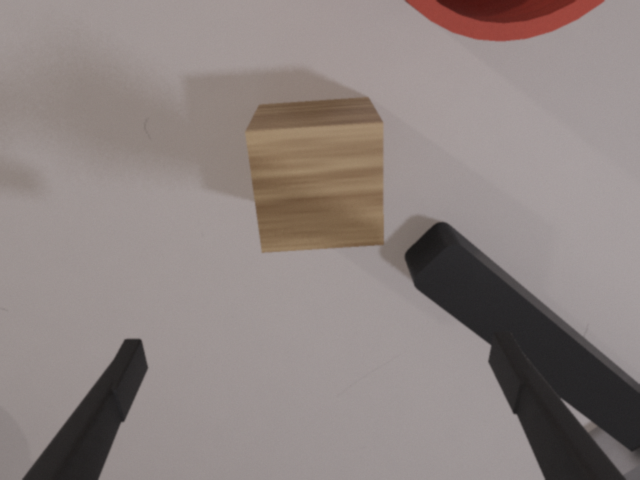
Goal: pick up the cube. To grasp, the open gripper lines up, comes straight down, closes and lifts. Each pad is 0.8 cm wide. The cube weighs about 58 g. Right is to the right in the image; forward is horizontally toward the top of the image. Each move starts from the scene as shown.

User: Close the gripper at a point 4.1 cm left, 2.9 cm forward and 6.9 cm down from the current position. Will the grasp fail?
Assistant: Yes.

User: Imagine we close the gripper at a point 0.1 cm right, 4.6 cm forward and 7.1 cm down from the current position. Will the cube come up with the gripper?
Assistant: Yes.

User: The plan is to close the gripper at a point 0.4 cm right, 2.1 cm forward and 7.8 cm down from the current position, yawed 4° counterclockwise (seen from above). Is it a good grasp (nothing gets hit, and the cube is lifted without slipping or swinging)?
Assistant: Yes

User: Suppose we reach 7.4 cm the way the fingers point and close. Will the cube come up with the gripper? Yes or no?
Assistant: No

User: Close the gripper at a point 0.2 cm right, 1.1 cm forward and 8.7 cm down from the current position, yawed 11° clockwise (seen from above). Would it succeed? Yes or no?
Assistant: Yes

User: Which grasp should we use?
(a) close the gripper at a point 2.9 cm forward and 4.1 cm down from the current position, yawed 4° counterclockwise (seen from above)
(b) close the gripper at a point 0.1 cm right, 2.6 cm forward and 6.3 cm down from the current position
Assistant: (b)

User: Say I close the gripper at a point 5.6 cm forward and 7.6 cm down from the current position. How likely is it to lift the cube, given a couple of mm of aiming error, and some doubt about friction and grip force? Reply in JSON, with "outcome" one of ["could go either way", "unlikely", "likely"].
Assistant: {"outcome": "could go either way"}

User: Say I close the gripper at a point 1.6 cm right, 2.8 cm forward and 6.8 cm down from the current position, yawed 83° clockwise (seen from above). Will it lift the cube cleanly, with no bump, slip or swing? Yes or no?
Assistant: Yes

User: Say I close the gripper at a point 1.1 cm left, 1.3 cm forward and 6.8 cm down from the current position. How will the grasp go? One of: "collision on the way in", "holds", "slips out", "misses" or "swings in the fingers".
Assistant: holds
